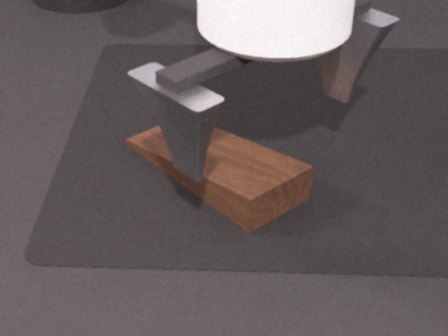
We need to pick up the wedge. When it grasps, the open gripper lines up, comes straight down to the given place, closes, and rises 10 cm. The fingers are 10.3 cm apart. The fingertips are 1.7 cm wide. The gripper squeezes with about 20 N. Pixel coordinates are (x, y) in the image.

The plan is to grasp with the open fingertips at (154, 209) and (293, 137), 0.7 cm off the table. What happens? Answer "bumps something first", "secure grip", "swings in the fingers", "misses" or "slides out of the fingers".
secure grip
